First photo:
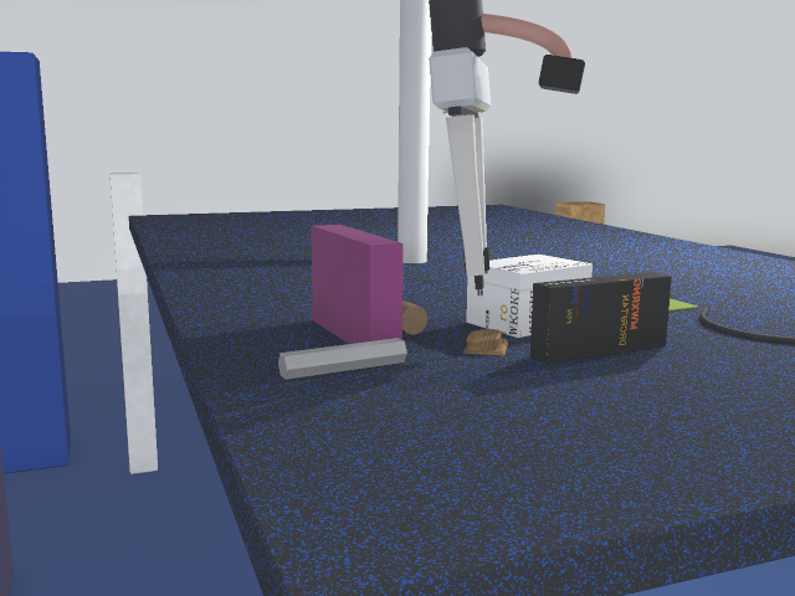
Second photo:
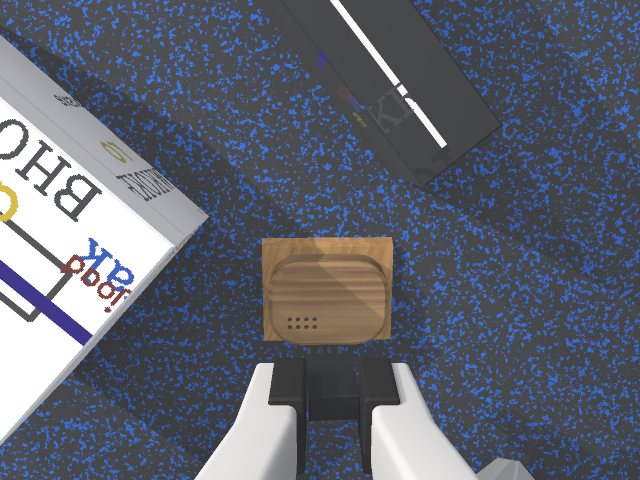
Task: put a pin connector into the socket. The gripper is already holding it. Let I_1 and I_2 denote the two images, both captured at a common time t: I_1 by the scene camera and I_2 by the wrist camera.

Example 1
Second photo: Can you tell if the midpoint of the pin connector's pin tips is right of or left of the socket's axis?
Right

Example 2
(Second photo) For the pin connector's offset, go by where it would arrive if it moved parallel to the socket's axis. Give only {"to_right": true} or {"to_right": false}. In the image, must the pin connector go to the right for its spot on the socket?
{"to_right": false}

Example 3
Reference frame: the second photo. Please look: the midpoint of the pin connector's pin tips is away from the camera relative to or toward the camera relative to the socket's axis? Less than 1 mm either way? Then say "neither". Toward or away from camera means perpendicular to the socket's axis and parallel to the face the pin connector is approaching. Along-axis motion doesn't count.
Toward

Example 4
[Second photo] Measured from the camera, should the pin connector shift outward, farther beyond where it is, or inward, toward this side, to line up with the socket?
Outward

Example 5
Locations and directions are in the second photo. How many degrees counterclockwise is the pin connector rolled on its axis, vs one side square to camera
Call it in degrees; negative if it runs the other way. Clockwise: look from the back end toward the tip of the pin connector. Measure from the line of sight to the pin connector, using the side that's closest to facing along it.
-10

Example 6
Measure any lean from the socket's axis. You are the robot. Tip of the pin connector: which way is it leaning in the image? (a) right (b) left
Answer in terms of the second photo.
b
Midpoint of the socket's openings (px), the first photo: [477, 332]
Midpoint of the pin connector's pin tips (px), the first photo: [480, 294]
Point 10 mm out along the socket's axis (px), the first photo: [476, 320]
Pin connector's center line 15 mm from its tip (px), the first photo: [478, 277]
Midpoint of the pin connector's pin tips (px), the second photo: [324, 353]
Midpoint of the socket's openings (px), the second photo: [302, 323]
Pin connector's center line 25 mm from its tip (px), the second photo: [333, 403]
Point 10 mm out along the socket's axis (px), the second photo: [302, 336]
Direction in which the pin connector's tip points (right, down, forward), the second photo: [-0.08, -0.27, 0.96]
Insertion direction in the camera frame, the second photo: [-0.03, -0.27, 0.96]
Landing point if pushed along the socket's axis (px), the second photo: [320, 306]
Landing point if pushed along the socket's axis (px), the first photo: [483, 333]

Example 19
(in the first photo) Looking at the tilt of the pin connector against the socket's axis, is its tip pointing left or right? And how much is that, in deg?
Right, 1°

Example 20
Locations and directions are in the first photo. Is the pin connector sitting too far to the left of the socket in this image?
No

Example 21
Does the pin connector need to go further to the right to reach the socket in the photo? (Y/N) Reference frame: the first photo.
N

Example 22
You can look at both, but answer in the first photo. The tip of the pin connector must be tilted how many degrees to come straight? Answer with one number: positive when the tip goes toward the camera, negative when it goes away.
+3°

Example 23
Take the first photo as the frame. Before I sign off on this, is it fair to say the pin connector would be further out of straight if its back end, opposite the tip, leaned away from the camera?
No
